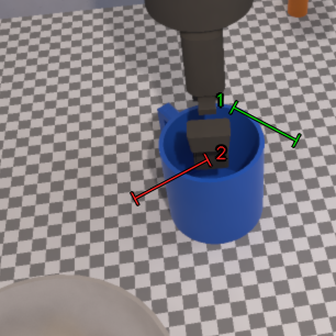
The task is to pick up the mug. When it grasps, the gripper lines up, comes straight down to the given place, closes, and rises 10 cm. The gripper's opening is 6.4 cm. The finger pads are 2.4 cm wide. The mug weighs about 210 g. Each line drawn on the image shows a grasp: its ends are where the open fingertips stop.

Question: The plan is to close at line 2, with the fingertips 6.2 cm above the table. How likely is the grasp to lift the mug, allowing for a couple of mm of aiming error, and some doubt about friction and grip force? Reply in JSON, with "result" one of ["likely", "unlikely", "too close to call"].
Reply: {"result": "likely"}
